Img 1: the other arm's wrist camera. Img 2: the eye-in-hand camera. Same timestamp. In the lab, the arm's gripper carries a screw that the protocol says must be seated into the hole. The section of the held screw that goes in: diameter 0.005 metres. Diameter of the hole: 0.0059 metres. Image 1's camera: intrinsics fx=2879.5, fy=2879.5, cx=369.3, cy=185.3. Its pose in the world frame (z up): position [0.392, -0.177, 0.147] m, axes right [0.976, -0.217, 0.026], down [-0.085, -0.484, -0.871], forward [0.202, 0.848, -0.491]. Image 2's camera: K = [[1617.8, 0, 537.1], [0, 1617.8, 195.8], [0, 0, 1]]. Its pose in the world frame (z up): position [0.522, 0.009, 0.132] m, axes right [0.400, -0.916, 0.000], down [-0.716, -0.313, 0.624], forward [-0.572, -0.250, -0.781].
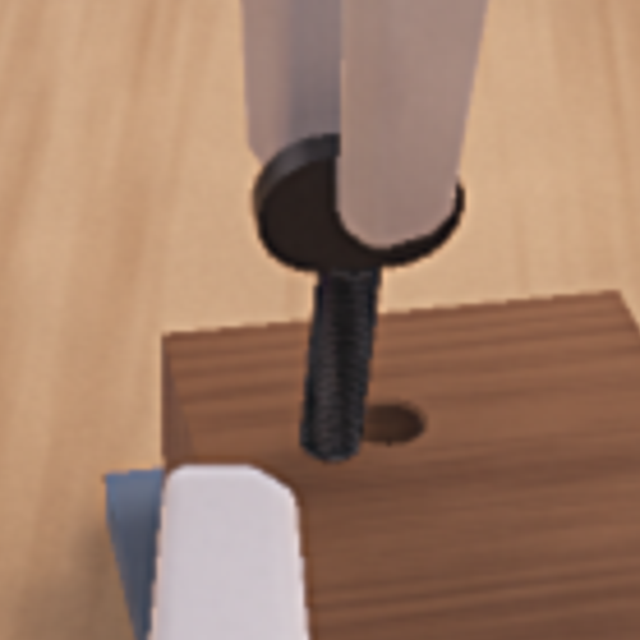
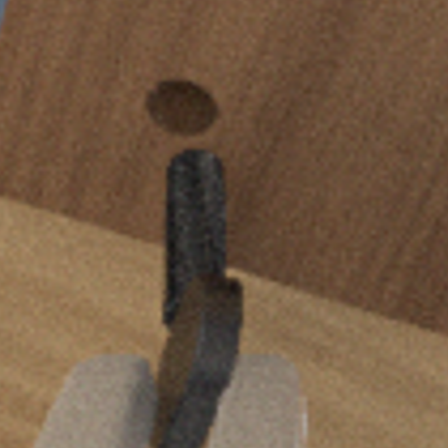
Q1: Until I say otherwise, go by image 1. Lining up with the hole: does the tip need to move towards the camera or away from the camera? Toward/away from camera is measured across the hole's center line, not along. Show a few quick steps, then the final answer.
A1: Image 1: tip at (329, 442), hole at (386, 421)
Image 2: tip at (195, 169), hole at (181, 111)
Let g be the gap along the axis, d the offset away from image 1's camera, and s the offset to the right in image 1
s ≈ -4.3 mm
In image 1 it looks -1.8 mm out along the axis: 0.83 g + 0.56 d + 0.01 s = -1.8
In image 2 it looks 2.5 mm across the axis (right is positive): -0.96 d + 0.28 s = 2.5
Solving: g = 0.5 mm, d = -3.9 mm
=> away

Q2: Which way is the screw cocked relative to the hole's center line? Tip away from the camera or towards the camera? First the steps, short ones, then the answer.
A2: If it were straight, the screw would be seen about 55° from end-on
It's seen about 47° from end-on
Its rear end leans 55 - 47 = 8° towards the camera, so its tip points away from the camera
=> away

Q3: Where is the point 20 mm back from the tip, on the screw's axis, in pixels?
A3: (353, 240)

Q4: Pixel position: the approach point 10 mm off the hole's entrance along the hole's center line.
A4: (390, 312)

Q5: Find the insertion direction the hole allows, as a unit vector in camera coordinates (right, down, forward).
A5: [-0.03, 0.87, 0.49]

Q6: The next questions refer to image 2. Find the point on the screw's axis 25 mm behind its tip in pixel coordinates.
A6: (194, 379)

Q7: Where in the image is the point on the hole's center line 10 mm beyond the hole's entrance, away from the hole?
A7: (159, 184)

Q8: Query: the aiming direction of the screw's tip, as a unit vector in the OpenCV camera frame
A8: [-0.16, -0.64, 0.75]

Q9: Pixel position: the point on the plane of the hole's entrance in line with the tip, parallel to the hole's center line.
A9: (196, 165)

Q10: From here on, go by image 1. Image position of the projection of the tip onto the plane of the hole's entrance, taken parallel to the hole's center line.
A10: (329, 447)

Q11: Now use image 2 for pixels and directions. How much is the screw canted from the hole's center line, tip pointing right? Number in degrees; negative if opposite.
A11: -9
